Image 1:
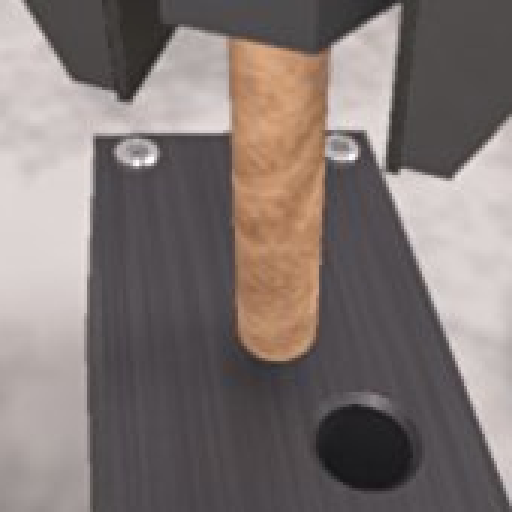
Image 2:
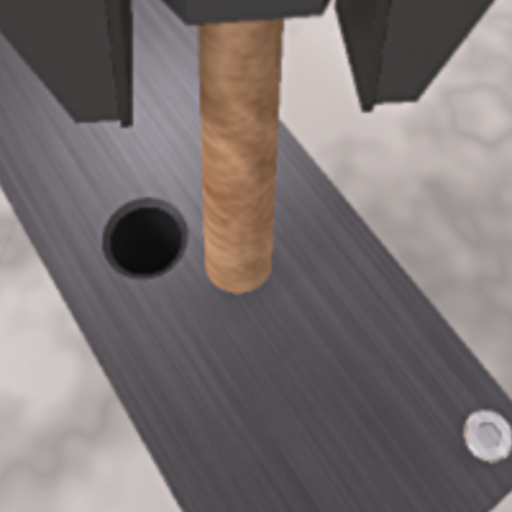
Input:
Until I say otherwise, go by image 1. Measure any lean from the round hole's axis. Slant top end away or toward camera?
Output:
away
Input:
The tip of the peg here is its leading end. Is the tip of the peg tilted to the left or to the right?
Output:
The tip is tilted to the right.
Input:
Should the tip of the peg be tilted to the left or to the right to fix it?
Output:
The tip should be tilted to the left.
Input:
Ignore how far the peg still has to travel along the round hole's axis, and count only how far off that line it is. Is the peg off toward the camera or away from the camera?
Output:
away from the camera
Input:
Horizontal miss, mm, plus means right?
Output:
-11.5 mm
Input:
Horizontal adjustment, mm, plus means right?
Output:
11.5 mm
